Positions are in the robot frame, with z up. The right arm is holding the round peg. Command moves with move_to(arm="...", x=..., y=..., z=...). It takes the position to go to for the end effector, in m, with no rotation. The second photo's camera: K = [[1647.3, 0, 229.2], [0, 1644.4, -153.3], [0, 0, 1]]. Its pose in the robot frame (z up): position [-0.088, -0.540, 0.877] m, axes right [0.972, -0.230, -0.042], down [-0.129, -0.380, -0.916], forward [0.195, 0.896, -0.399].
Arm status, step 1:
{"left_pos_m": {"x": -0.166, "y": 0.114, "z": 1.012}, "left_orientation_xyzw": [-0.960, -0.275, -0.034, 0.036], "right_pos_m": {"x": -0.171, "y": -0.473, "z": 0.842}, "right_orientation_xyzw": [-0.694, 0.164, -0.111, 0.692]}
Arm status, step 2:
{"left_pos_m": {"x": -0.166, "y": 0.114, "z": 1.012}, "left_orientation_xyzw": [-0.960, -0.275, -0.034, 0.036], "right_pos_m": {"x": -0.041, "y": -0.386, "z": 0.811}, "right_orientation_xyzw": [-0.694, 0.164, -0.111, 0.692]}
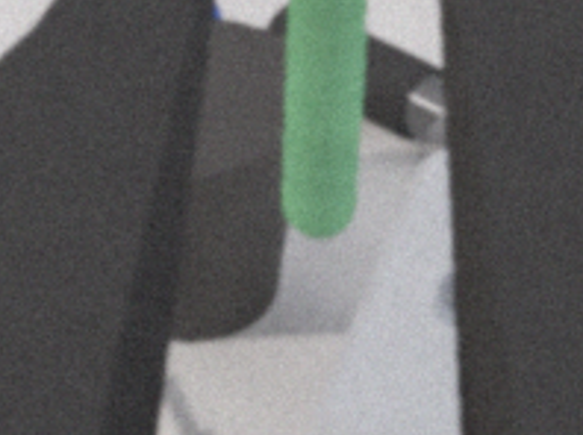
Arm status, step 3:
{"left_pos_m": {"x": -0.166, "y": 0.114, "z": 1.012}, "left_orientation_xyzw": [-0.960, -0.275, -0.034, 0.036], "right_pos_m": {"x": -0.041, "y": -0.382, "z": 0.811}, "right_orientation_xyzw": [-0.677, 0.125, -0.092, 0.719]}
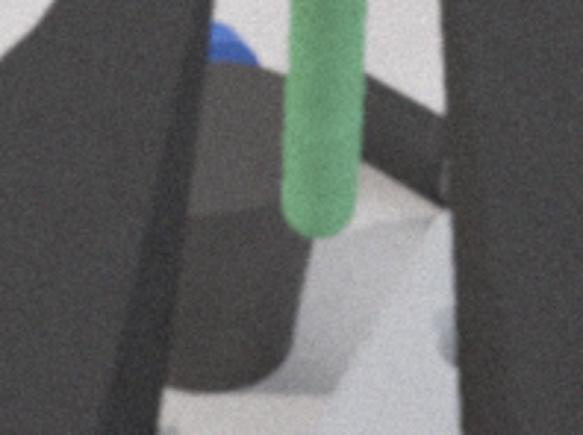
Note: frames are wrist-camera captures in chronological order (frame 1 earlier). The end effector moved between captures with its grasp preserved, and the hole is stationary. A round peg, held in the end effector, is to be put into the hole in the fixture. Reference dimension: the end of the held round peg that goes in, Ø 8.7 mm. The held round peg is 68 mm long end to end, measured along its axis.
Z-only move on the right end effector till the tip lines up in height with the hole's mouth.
move_to(arm="right", x=-0.041, y=-0.382, z=0.795)
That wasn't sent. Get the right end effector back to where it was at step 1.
move_to(arm="right", x=-0.171, y=-0.473, z=0.842)
